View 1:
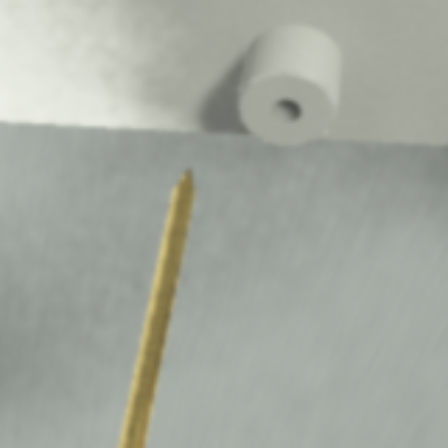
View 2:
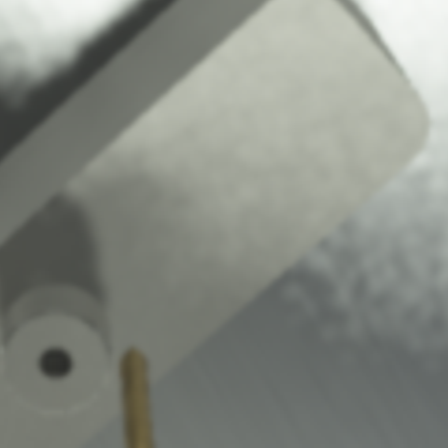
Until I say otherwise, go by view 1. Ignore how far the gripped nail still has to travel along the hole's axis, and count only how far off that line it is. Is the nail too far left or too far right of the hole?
left

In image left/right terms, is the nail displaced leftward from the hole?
Yes

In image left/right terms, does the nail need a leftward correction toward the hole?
No
